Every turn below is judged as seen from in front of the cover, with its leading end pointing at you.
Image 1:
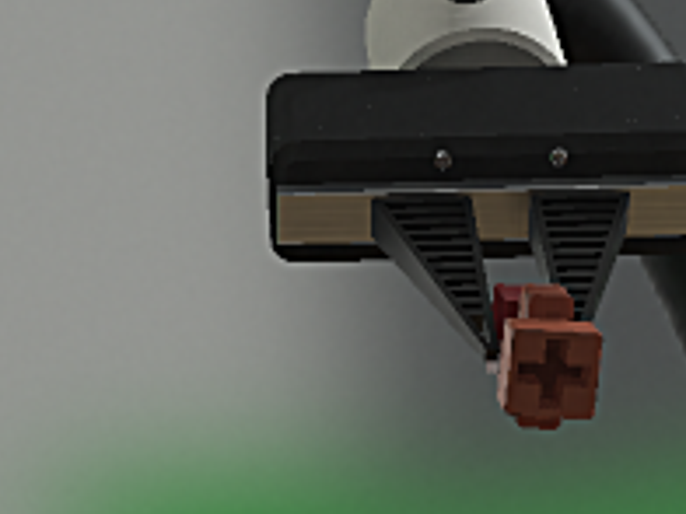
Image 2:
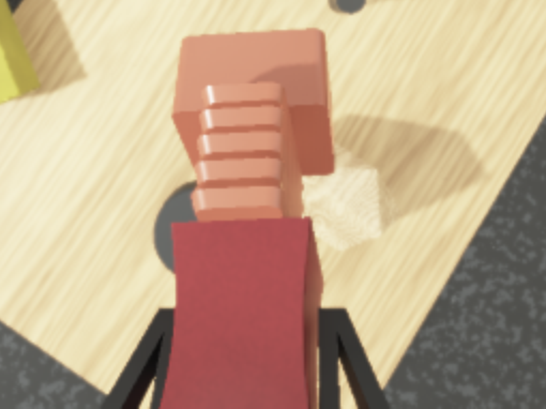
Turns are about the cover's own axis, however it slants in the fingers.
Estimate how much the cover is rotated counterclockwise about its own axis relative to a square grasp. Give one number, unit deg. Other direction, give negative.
-5
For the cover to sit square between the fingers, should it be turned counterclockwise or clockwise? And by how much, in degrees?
5° counterclockwise
